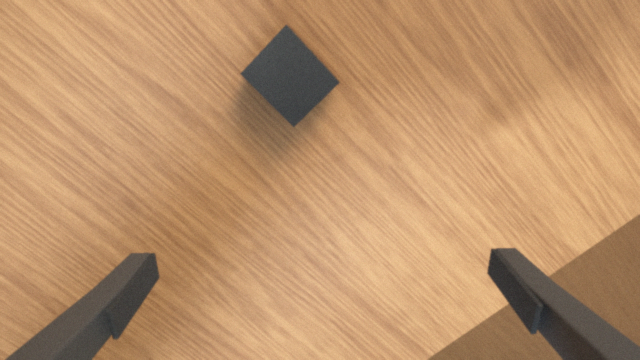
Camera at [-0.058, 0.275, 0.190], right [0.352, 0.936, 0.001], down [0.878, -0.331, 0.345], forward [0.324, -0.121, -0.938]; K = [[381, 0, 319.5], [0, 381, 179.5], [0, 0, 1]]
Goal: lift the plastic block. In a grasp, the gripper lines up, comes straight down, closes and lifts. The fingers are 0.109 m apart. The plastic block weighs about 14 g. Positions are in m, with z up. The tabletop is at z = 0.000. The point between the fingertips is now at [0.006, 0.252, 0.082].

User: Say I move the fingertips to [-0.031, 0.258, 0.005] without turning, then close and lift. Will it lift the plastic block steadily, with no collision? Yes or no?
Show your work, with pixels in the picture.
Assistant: Open fingertips: [194, 111] and [419, 108]
Their height above the table: 0.005 m
Way in: clear.
The fingers overlap it by 0.011 m from their tips.
They meet a corner or a slope.
That's too steep for friction to hold.
Answer: No

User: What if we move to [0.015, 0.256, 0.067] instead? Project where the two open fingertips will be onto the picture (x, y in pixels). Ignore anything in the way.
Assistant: [195, 257] and [488, 253]

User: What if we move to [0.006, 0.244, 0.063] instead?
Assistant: [160, 243] and [447, 239]

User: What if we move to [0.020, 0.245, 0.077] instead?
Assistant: [164, 293] and [472, 289]
